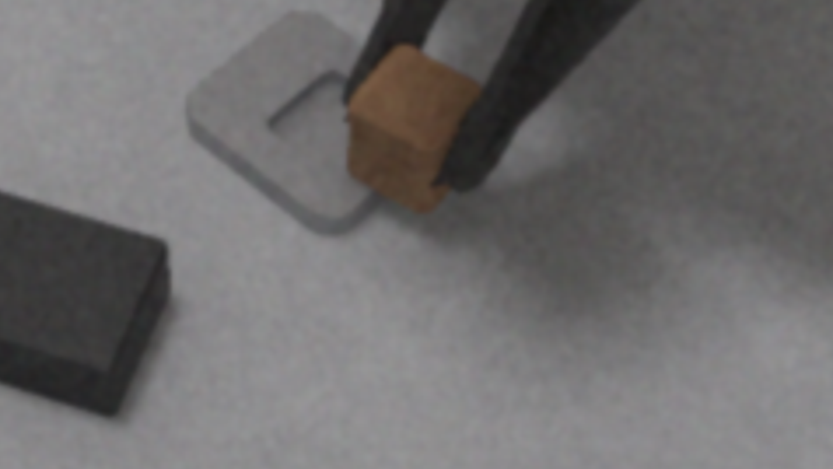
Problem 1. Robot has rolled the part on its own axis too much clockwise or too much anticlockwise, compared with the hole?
anticlockwise
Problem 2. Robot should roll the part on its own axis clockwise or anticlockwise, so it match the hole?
clockwise
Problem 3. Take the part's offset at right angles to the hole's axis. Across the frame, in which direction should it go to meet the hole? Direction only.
left
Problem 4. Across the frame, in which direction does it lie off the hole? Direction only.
right
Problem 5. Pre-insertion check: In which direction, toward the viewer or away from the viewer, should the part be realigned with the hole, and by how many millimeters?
Away from the viewer, 9 mm
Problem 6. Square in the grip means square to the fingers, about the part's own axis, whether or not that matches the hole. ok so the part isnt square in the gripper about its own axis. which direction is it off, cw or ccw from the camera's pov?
ccw
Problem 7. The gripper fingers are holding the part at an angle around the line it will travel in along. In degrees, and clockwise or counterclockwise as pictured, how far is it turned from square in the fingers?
9 degrees, counterclockwise
